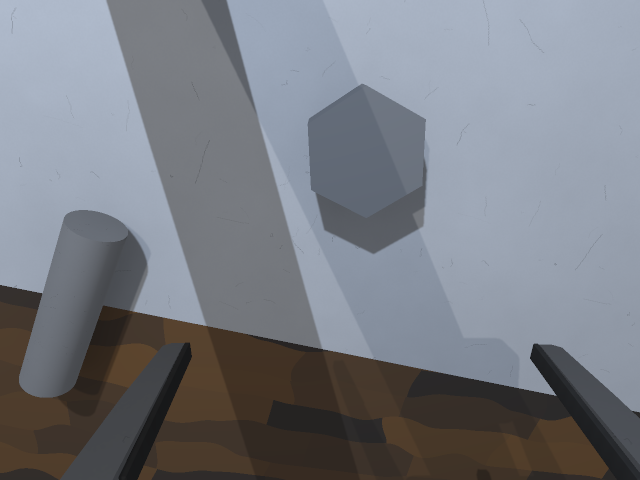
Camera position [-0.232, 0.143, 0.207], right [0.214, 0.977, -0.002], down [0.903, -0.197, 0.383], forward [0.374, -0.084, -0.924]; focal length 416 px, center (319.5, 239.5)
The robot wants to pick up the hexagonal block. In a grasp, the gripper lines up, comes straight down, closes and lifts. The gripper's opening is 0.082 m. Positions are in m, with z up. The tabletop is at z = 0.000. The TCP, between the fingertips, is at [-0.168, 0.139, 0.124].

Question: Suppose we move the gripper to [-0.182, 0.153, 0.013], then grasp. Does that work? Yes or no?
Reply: Yes

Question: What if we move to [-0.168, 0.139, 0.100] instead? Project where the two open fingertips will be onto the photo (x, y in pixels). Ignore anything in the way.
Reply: [215, 297] and [492, 298]

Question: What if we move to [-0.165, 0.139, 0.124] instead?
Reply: [195, 359] and [531, 360]

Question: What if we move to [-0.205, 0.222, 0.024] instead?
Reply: [423, 90] and [621, 91]

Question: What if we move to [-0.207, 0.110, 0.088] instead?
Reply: [90, 182] and [372, 183]
